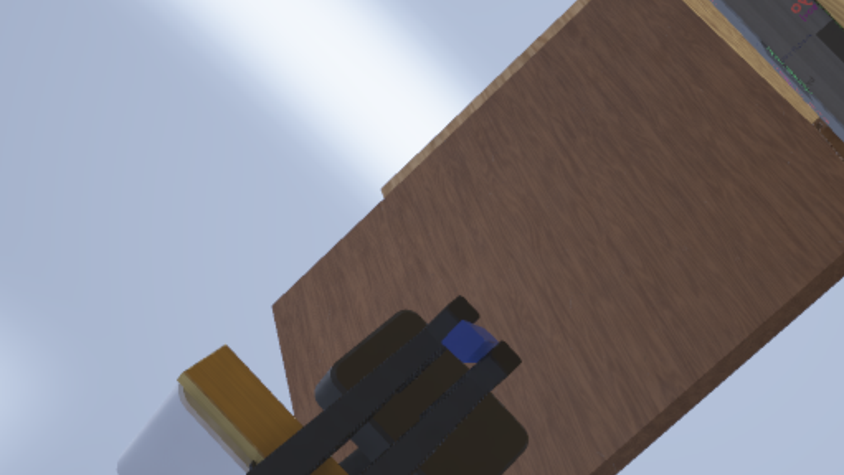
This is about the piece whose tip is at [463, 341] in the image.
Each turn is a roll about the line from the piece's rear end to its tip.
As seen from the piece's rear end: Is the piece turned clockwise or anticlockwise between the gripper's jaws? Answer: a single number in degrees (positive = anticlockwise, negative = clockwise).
-4.5

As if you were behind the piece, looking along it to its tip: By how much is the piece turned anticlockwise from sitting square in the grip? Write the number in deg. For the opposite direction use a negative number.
-4.5
